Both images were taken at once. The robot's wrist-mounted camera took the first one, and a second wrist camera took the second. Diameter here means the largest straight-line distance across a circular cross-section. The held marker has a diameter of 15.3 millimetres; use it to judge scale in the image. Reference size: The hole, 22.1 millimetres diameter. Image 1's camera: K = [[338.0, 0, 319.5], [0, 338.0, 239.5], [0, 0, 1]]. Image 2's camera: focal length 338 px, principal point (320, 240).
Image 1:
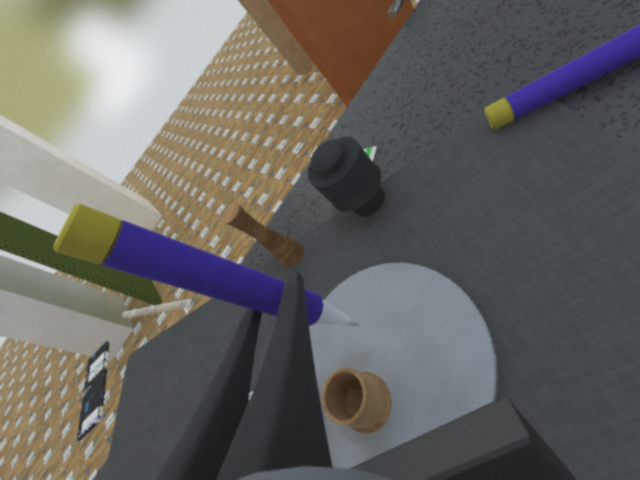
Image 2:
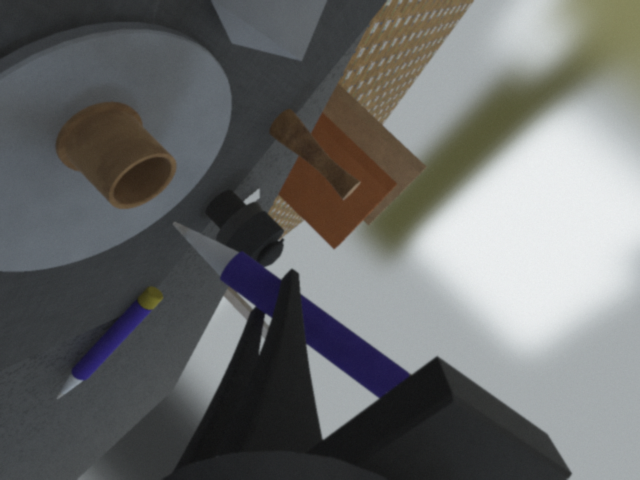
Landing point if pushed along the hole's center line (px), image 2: (168, 217)
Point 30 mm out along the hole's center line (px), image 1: (305, 384)
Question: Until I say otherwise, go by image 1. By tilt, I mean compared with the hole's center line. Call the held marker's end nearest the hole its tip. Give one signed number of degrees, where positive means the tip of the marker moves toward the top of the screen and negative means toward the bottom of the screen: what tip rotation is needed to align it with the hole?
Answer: -6
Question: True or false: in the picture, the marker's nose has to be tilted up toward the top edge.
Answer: False
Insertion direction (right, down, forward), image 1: [0.59, 0.46, 0.67]
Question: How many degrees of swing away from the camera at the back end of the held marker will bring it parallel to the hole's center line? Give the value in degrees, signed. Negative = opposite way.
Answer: -8
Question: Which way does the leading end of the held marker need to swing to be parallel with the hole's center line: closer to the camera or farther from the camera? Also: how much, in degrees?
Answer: Farther, 8°
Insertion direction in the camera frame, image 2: [-0.71, -0.70, 0.07]
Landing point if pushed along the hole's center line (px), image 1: (361, 326)
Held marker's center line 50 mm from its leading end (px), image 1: (282, 299)
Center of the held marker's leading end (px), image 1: (357, 324)
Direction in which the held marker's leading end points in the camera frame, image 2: [-0.81, -0.57, 0.11]
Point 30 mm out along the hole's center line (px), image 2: (204, 243)
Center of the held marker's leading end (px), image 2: (174, 223)
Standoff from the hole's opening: 3.9 mm
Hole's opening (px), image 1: (342, 395)
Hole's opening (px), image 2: (145, 182)
